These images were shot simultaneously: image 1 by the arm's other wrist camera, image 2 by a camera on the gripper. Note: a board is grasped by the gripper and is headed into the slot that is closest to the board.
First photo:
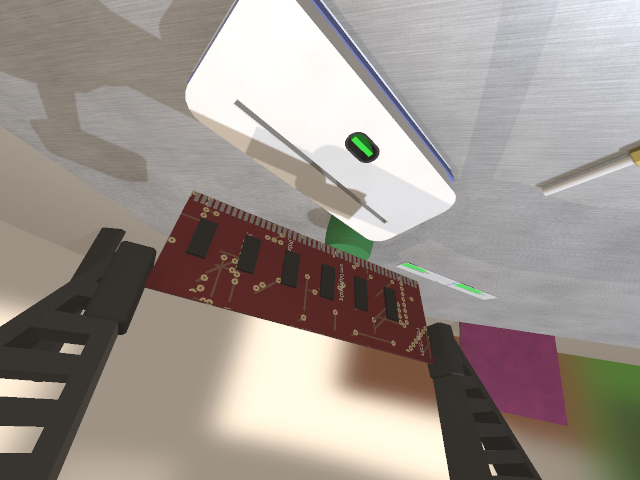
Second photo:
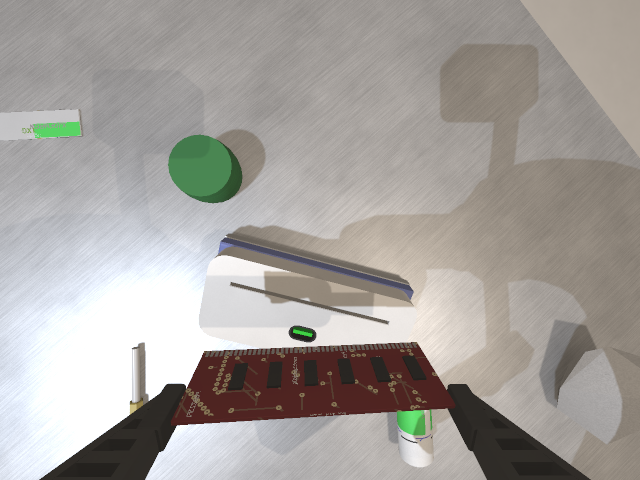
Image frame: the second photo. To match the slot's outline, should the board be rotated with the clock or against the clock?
with
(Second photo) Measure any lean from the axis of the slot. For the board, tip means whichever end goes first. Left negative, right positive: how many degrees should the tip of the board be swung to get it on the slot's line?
4°
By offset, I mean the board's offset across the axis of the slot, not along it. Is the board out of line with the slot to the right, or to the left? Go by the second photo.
right
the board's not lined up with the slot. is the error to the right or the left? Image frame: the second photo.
to the right
